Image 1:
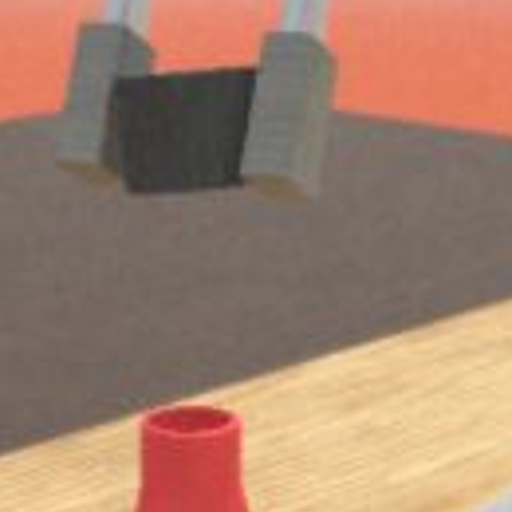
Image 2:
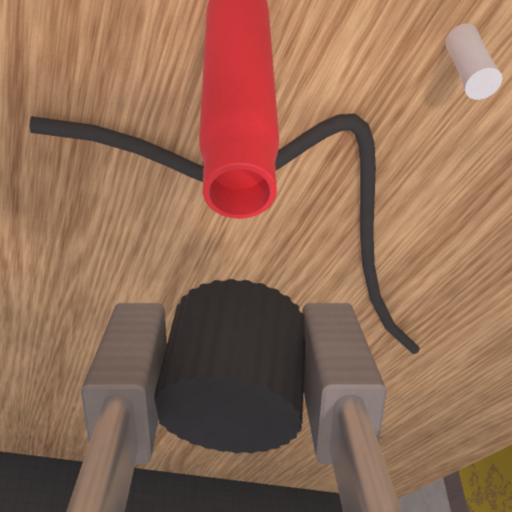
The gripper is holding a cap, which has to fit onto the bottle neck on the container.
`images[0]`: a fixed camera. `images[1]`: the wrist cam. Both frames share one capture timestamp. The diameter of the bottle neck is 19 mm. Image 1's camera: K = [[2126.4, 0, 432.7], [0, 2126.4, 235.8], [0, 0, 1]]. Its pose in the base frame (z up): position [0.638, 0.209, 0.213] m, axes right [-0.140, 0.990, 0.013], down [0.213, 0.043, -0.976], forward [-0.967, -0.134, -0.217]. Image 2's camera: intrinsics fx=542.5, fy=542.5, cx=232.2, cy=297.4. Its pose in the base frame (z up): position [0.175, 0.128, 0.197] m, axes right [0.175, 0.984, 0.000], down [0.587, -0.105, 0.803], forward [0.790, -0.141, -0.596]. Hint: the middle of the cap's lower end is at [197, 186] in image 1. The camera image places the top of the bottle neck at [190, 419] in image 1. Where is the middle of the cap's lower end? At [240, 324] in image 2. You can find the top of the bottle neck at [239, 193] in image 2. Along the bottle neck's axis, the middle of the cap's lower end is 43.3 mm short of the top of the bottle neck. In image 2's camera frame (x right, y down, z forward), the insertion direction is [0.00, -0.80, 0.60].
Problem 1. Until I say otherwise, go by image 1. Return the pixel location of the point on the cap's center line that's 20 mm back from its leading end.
[187, 77]
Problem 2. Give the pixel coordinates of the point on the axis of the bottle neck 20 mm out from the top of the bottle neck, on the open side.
[189, 315]
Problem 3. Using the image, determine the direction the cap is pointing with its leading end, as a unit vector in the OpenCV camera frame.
[0.08, 0.99, 0.10]
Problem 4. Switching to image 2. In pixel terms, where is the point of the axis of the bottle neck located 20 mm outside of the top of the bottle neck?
[240, 252]
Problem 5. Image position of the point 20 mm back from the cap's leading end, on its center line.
[227, 413]
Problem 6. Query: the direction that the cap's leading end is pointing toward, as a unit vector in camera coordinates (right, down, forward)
[0.12, -0.75, 0.65]
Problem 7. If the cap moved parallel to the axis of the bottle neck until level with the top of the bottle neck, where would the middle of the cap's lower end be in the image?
[238, 178]
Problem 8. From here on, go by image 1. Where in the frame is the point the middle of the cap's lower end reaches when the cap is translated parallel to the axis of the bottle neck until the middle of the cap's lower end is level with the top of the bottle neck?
[200, 412]
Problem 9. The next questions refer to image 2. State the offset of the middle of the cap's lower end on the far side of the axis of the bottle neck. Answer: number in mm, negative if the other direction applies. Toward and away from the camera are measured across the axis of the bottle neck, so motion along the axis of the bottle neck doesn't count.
-4.9
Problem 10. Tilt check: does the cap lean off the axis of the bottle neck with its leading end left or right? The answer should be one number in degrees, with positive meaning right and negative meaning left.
7
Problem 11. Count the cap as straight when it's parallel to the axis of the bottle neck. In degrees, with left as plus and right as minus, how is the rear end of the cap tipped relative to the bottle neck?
+7°
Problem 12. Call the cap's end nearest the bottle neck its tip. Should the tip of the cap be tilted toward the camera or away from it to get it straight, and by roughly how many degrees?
Toward the camera, 5°
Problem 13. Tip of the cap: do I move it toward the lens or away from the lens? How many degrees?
Toward the lens, 5°
